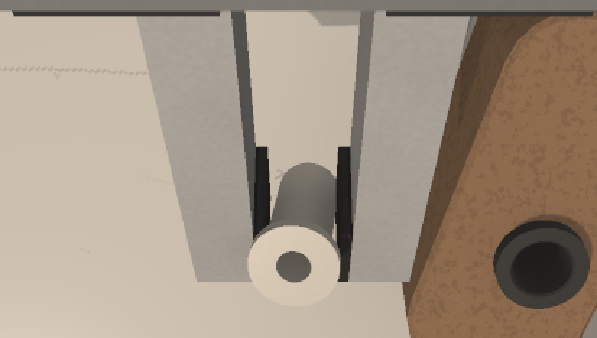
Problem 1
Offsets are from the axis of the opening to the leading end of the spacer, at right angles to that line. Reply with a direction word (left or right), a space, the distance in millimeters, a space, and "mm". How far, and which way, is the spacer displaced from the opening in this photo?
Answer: left 34 mm
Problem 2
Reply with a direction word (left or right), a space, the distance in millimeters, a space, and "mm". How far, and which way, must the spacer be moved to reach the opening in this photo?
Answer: right 34 mm
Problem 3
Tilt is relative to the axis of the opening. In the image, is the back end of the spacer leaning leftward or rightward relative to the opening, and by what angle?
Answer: Leftward, 3.6°
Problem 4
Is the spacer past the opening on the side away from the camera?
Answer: No
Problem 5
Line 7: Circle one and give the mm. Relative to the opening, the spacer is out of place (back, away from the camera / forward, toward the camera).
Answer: Forward, toward the camera, 23 mm
